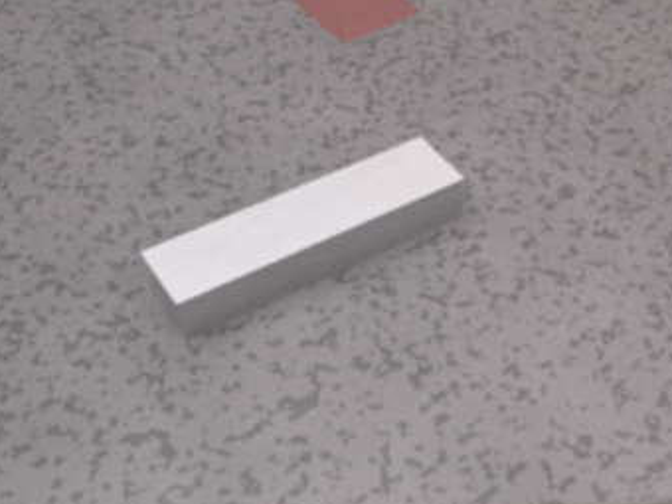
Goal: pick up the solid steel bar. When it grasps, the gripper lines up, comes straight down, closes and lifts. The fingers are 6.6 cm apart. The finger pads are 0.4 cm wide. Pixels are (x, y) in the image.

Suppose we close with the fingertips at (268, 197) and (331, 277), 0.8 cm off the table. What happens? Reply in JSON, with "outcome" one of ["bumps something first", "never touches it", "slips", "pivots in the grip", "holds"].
{"outcome": "holds"}
